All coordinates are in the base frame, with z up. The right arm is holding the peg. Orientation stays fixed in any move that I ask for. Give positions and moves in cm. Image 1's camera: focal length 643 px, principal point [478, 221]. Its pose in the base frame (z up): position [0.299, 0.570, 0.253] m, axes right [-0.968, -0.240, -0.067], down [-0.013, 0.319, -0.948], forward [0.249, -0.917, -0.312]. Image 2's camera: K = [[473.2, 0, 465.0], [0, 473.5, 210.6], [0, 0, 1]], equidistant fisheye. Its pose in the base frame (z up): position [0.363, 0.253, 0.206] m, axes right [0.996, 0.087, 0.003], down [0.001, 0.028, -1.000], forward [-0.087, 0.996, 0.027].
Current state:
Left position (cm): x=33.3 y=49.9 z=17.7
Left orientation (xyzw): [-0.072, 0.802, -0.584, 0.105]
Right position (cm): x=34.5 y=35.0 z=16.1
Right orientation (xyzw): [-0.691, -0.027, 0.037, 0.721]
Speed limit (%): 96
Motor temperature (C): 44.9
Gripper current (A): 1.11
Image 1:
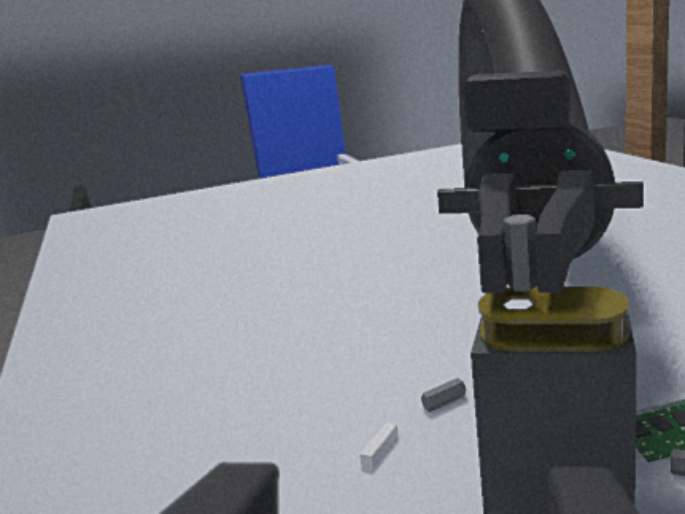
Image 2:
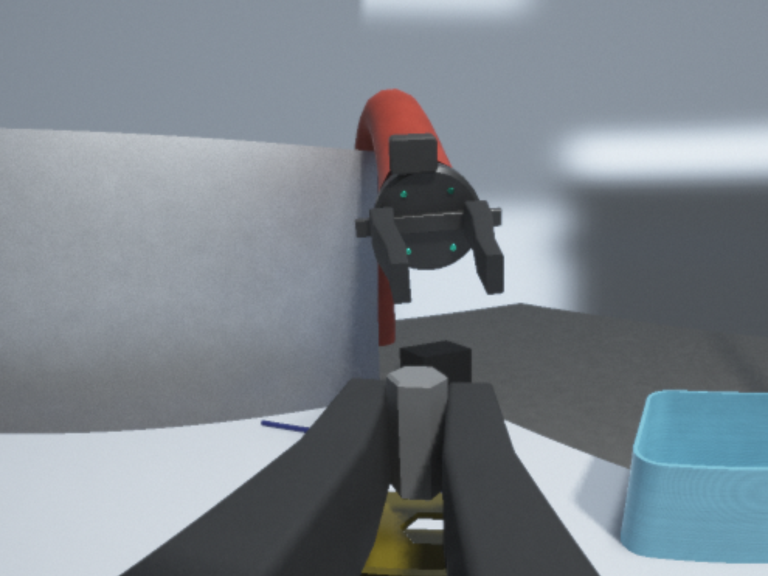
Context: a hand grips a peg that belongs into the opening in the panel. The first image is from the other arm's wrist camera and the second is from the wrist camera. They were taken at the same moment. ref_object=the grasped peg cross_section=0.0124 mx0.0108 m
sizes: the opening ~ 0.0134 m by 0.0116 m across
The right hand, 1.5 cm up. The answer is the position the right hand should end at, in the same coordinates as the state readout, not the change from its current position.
x=34.5 y=35.0 z=17.6
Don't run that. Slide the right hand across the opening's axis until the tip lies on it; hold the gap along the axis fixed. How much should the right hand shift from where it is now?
x=0.3 y=-0.3 z=0.0
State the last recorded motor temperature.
44.9 C
